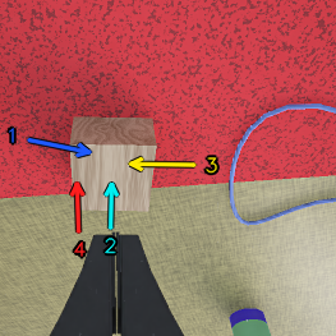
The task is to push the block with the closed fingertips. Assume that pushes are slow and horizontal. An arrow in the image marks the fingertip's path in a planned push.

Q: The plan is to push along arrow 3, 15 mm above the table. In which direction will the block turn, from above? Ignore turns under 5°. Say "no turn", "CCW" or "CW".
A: no turn
